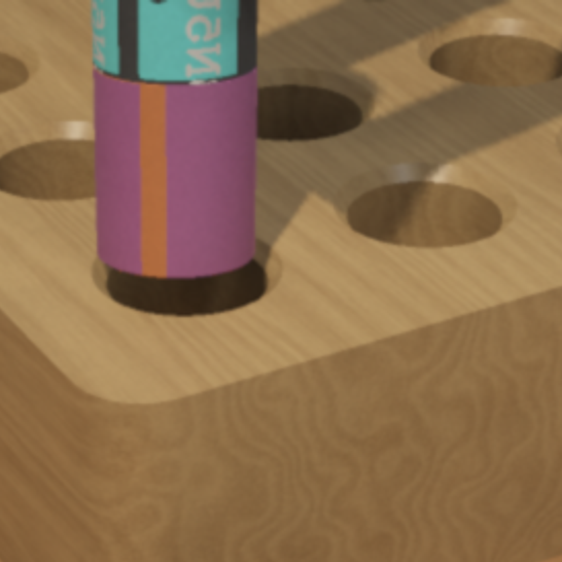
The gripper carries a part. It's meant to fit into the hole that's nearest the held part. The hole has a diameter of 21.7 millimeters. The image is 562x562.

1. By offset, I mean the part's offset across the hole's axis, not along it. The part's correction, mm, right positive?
1 mm
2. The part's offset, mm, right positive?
-1 mm
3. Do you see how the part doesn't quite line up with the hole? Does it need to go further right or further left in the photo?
It needs to go further right.
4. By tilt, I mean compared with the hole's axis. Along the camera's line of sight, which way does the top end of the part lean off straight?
Away from the camera
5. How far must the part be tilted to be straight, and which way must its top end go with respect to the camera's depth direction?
9.4 degrees, top end toward the camera
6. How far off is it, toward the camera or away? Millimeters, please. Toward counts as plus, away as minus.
-1 mm
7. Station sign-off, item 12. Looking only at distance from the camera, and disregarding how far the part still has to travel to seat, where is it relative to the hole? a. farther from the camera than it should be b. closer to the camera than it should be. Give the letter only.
a
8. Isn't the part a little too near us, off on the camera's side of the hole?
No
